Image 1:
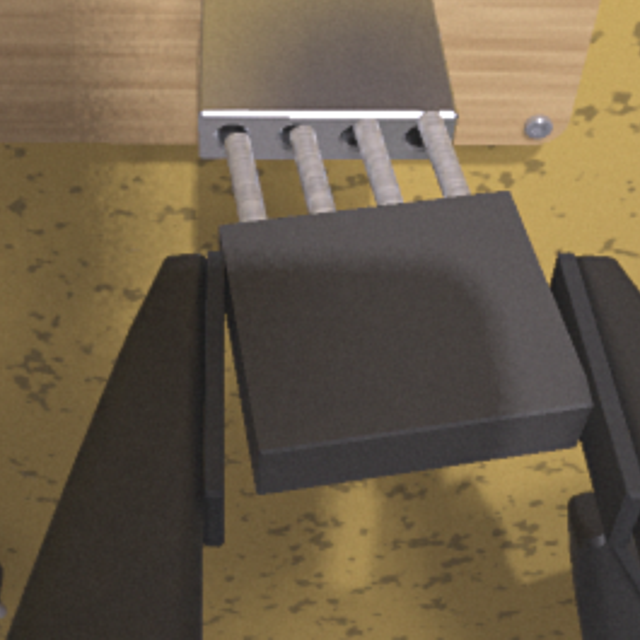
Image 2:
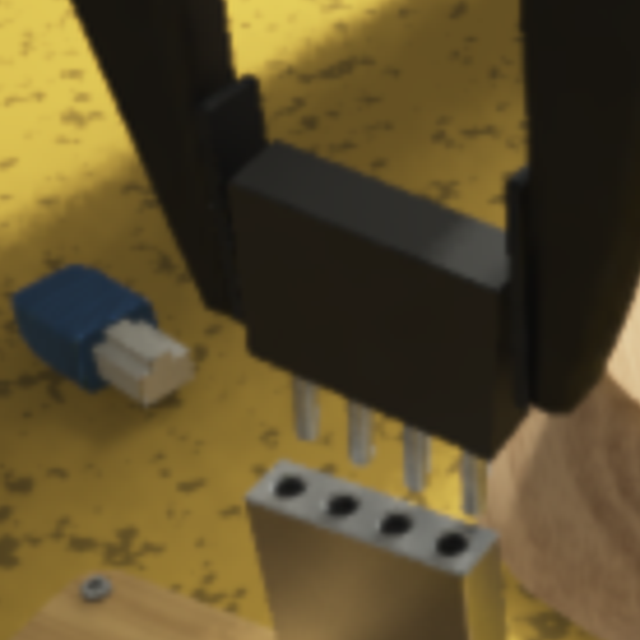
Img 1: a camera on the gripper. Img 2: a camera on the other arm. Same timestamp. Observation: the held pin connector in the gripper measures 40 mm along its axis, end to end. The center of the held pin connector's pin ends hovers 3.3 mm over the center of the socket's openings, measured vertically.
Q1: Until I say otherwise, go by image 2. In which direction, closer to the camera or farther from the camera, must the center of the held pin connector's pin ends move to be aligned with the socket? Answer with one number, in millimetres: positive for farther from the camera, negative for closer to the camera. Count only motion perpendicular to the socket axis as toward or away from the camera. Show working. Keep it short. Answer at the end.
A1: Image 2: leading end at [389, 469], socket at [368, 513]
Image 1: leading end at [334, 130], socket at [327, 138]
Let g be the gap along the axis, d the offset away from image 2's camera, and s the offset to the right in image 2
s ≈ 3.4 mm
In image 2 it looks 4.9 mm out along the axis: 0.75 g + 0.66 d - 0.01 s = 4.9
In image 1 it looks -0.9 mm out along the axis: 0.74 g - 0.58 d - 0.35 s = -0.9
Solving: g = 3.3 mm, d = 3.7 mm
So: -3.7
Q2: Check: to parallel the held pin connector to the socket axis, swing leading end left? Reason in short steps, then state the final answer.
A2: Leading end at [389, 469]
30 mm back along its center line: [384, 285]
If it were straight, that would be at [359, 263]
The difference has a component of 21.8 px right
At about 9.12 px/mm, that's 21.8 / 9.12 = 2.4 mm
Its tail end leans asin(2.4 / 30) = 5° that way, so its leading end points left
So: no
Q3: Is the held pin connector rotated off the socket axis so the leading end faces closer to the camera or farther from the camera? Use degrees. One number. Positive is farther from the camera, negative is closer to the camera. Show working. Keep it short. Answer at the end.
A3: Leading end at [389, 469]
30 mm back along its center line: [384, 285]
If it were straight, that would be at [359, 263]
The difference has a component of 21.9 px closer to the camera
At about 5.05 px/mm, that's 21.9 / 5.05 = 4.3 mm
Its tail end leans asin(4.3 / 30) = 8° that way, so its leading end points farther from the camera
So: 8
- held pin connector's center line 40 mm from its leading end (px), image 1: [425, 450]
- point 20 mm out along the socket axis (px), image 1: [339, 269]
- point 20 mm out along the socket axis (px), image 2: [347, 383]
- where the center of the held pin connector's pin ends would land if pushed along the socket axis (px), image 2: [392, 489]
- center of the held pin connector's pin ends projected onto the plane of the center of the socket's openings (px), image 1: [332, 110]
